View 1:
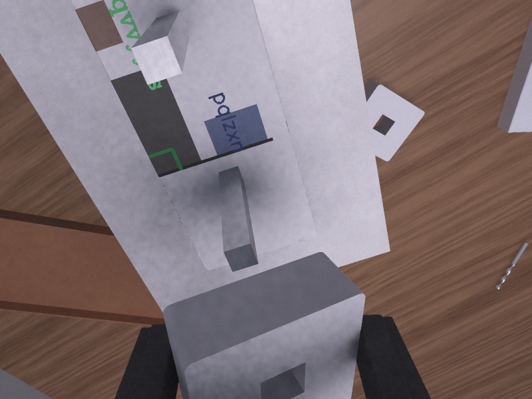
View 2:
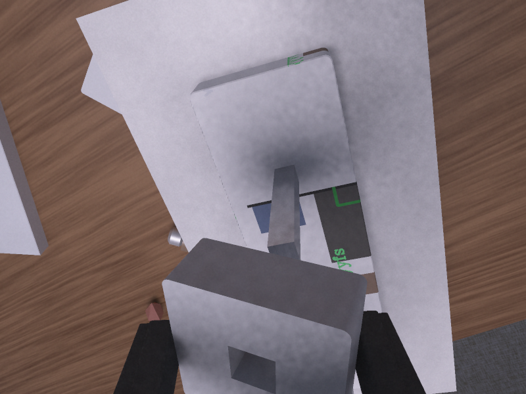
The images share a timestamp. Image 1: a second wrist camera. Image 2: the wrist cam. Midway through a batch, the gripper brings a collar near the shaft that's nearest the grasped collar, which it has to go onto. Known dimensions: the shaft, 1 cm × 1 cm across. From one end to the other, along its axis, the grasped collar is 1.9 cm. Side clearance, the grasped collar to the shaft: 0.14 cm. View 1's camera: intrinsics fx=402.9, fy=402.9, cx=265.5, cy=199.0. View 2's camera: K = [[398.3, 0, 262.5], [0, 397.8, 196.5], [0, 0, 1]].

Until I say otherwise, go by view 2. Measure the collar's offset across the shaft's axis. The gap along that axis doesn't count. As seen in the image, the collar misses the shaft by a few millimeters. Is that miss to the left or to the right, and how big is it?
To the left, 1 mm
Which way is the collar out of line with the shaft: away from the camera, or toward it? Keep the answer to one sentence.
It is out of line toward the camera.
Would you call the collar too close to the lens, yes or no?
Yes
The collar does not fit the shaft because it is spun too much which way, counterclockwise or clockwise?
clockwise
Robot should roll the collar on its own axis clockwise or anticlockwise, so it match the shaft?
anticlockwise
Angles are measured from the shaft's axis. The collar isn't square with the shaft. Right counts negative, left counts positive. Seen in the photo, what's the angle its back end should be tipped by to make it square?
-19°
